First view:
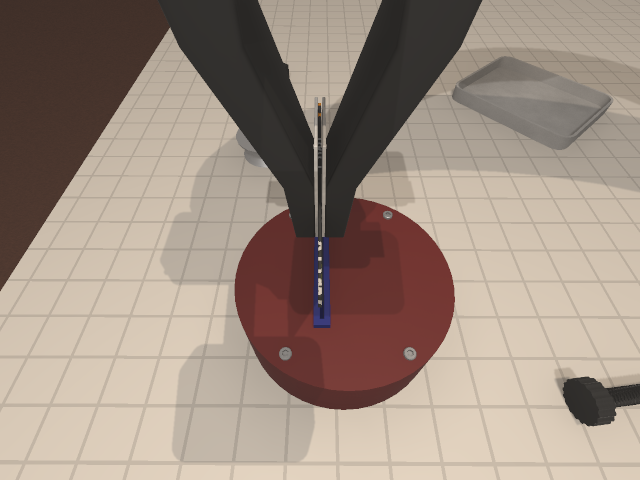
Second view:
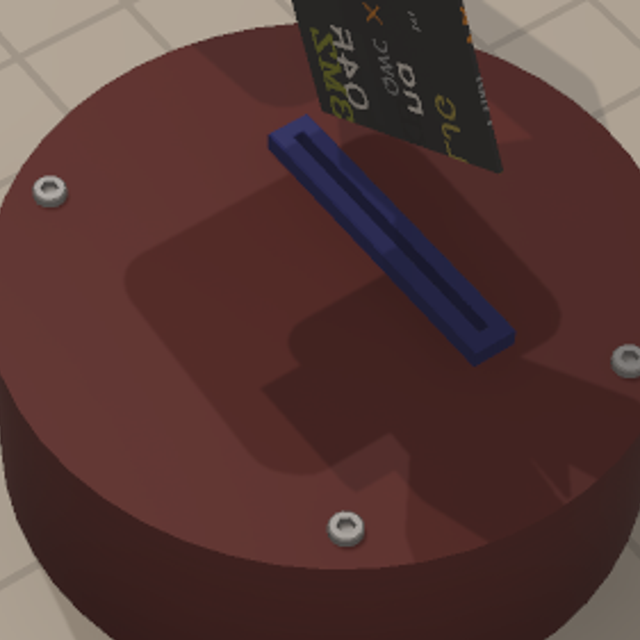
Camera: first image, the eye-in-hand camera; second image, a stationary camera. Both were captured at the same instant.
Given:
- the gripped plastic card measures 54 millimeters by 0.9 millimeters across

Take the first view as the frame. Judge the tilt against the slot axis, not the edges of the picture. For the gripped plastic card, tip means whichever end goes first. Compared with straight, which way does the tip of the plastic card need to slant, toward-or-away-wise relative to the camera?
Toward the camera
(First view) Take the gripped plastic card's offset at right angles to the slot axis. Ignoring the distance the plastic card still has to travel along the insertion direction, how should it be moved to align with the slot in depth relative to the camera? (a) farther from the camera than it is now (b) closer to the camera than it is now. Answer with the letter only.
b
